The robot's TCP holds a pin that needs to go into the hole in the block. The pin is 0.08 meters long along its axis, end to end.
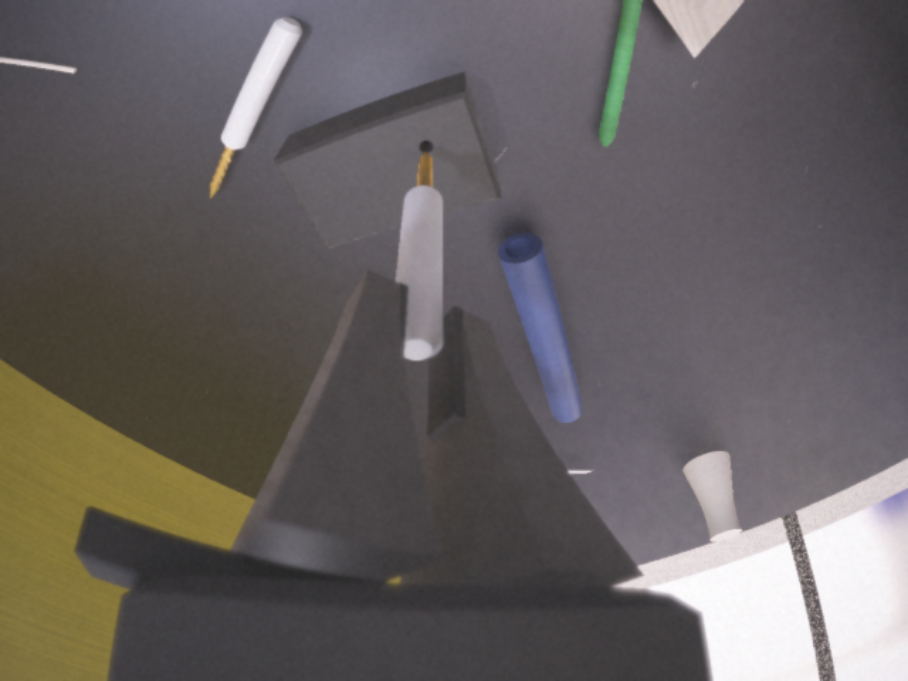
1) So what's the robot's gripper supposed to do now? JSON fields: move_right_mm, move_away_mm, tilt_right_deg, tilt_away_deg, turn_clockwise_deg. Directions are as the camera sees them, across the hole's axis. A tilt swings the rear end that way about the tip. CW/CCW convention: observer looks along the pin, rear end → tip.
{"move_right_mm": -0.1, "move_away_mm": 0.3, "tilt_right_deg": 0, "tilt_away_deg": 0, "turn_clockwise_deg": 0}
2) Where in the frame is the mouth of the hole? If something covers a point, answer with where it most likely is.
(426, 146)
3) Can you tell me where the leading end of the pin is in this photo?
(426, 151)
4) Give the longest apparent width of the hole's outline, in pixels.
15
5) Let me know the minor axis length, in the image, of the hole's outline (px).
13
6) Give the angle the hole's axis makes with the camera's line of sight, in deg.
26
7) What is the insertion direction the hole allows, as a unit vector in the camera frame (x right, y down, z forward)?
[-0.02, -0.75, 0.66]
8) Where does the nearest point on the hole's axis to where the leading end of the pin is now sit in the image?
(425, 152)
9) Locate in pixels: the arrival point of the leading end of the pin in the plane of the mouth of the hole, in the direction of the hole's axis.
(426, 146)
